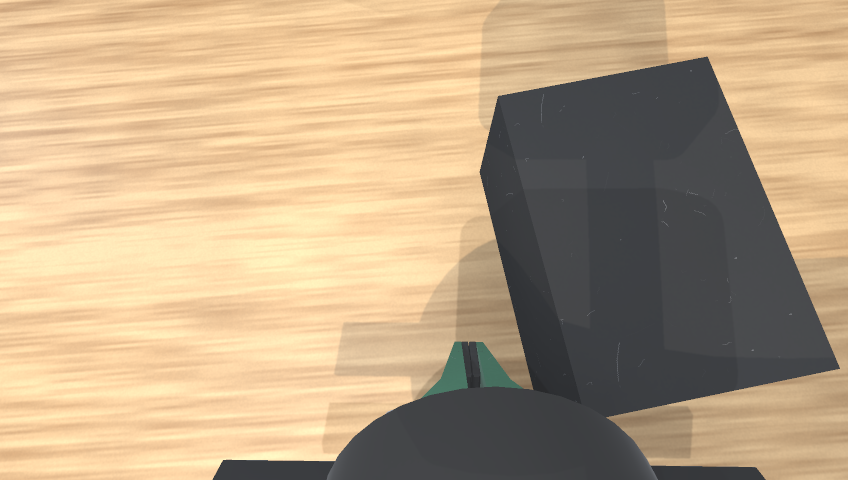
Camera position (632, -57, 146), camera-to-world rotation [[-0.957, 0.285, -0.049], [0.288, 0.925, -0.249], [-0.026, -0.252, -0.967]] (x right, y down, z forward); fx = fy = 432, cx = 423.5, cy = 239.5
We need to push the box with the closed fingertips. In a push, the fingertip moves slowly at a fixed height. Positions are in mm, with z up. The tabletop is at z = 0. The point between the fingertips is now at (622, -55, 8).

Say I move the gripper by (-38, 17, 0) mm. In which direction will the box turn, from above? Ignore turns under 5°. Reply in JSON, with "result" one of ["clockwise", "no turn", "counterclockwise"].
{"result": "counterclockwise"}
